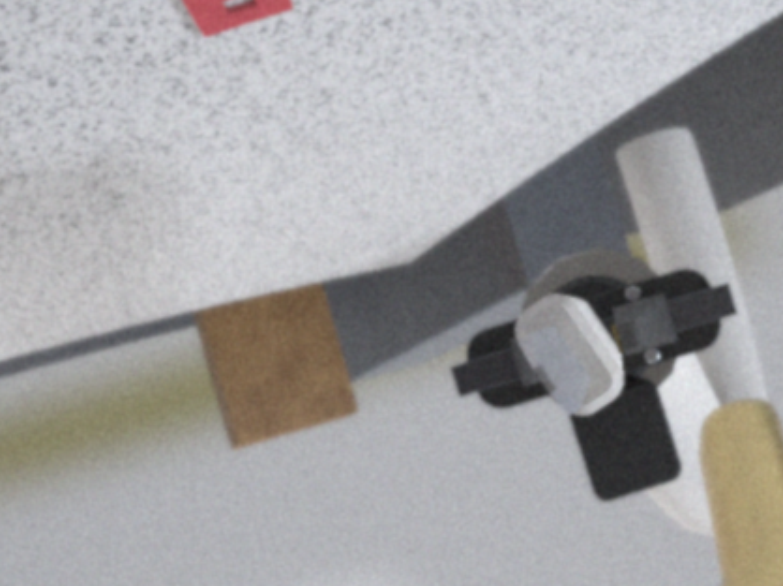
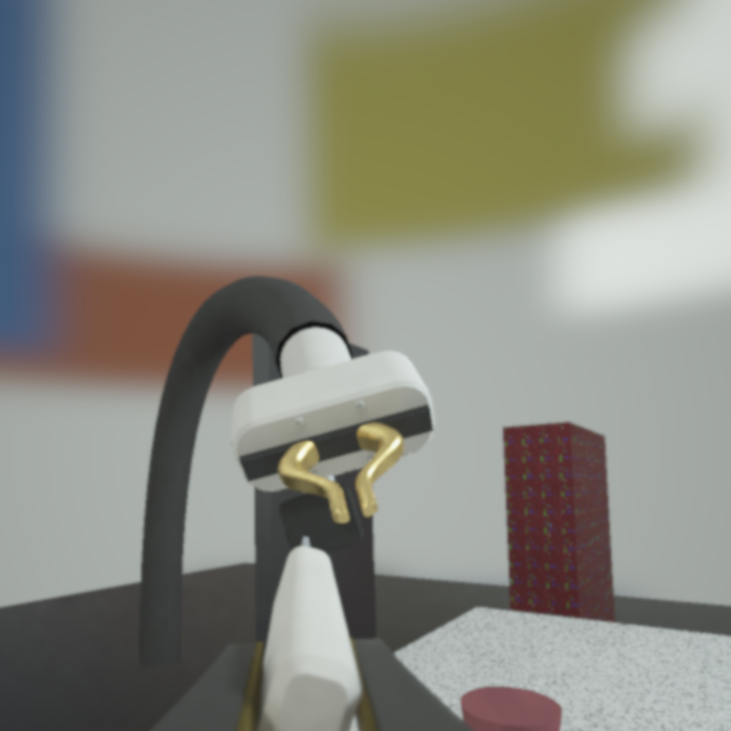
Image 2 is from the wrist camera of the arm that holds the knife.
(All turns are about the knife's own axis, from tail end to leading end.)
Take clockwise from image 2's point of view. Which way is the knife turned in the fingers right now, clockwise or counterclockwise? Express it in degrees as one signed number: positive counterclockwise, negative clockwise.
-18
